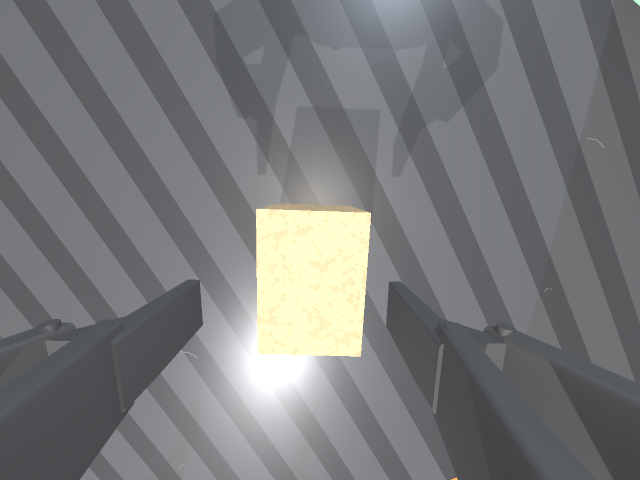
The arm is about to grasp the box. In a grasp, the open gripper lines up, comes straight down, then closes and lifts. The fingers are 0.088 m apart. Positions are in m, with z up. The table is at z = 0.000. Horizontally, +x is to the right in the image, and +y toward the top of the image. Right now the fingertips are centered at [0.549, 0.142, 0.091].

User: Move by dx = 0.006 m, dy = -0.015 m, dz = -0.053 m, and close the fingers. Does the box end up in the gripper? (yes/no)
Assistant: yes
